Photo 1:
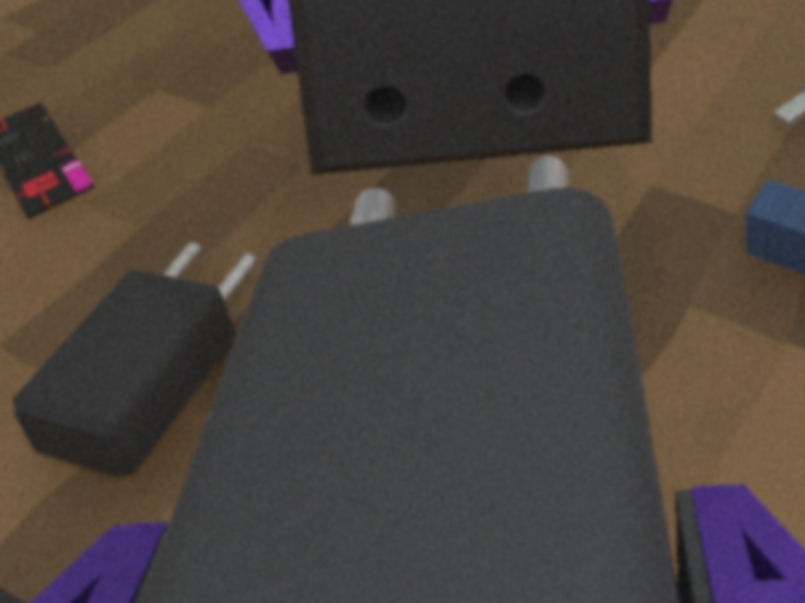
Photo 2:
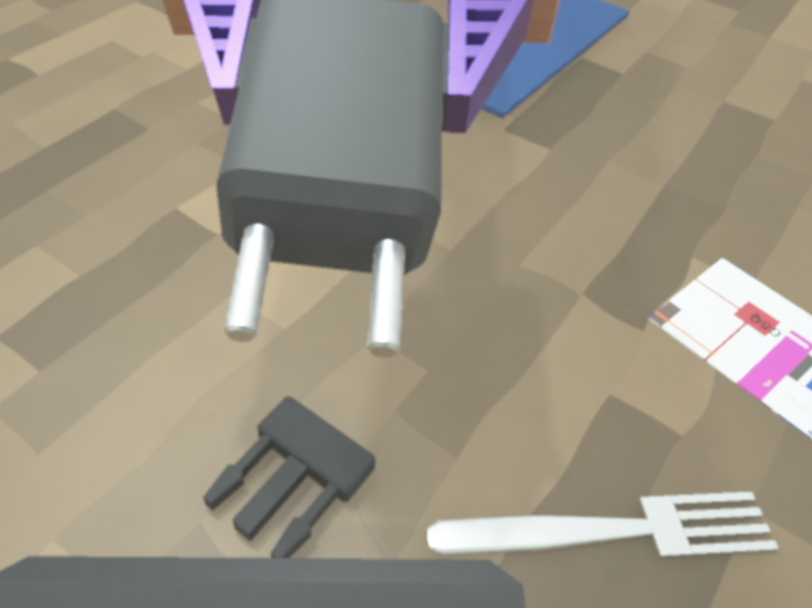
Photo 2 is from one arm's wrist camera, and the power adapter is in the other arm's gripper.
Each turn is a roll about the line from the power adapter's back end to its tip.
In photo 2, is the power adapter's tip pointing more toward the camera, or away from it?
Toward
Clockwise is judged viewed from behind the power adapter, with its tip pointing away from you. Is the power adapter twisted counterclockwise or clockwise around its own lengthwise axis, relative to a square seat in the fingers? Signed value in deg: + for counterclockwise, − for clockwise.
7.6
